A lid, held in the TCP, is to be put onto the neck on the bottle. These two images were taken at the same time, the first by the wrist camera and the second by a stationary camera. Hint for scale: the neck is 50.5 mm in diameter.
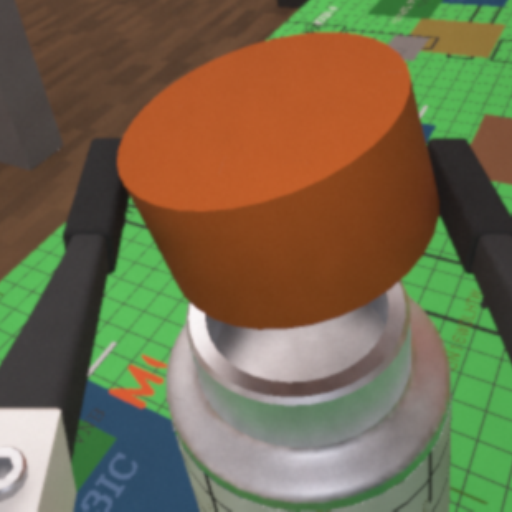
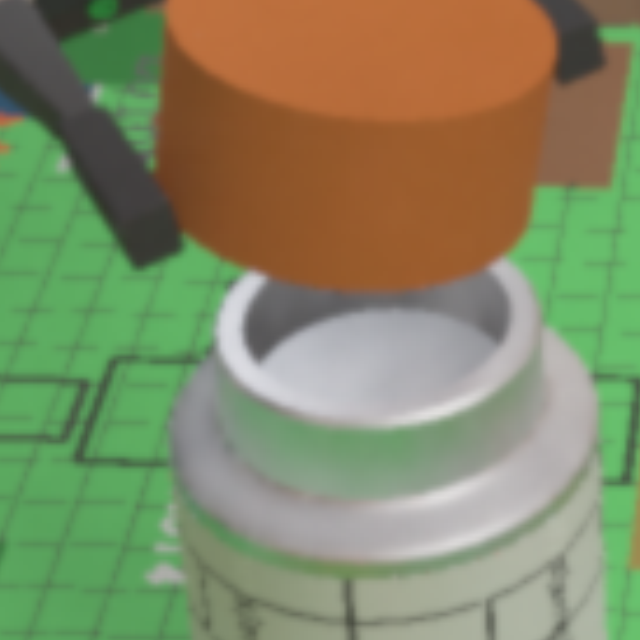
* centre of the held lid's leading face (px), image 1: [298, 219]
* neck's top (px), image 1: [294, 303]
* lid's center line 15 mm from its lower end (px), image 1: [277, 163]
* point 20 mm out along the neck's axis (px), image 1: [284, 236]
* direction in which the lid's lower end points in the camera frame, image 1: [0.33, 0.81, 0.48]
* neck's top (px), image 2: [377, 318]
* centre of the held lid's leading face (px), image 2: [344, 190]
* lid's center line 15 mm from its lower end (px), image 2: [354, 102]
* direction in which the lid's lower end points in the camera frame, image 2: [-0.16, 0.87, 0.46]
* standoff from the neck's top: 25 mm
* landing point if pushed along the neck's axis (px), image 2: [354, 321]
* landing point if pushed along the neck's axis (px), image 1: [309, 304]
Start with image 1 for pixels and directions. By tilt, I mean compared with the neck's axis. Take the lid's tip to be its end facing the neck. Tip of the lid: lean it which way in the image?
Left
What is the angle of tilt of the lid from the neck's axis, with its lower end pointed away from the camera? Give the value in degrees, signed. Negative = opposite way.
-0.1
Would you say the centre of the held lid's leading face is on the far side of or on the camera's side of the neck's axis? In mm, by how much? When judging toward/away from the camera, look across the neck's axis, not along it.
1 mm to the camera's side
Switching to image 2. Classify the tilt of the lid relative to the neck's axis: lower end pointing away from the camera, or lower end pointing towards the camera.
towards
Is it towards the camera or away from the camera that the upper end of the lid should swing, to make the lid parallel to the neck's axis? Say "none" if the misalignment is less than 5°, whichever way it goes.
none
